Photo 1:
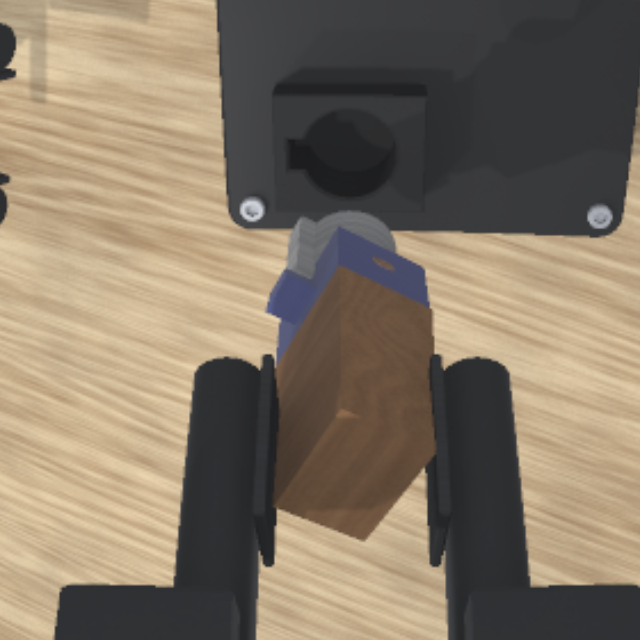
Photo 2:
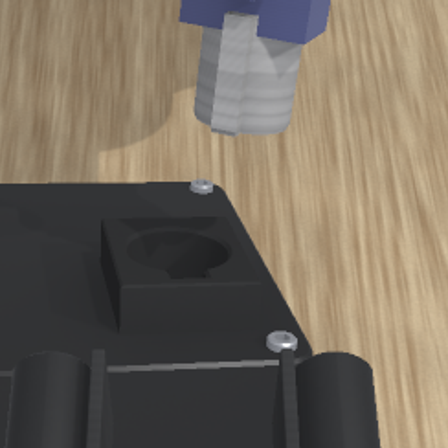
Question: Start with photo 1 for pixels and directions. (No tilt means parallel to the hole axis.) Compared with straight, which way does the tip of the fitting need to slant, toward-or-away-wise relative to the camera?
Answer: Away from the camera
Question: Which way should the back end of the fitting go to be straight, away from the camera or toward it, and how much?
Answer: Toward the camera, 4 degrees.
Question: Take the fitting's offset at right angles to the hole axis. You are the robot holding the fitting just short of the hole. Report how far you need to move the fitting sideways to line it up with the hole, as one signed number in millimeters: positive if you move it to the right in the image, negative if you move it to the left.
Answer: -1.3 mm
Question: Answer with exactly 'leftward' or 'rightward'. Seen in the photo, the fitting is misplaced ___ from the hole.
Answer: rightward
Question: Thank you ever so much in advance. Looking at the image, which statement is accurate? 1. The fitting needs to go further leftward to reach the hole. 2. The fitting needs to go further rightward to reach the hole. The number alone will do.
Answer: 1
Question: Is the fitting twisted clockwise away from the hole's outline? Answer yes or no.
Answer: Yes
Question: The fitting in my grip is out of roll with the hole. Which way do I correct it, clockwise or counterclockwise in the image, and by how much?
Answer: Counterclockwise, by 29°.
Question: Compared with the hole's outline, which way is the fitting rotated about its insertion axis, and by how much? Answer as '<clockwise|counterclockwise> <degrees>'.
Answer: clockwise 29
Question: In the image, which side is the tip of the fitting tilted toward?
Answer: Left
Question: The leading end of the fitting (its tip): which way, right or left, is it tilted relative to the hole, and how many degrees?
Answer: Left, 2°
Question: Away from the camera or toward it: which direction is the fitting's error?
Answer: Away from the camera.
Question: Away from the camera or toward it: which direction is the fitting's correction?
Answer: Toward the camera.
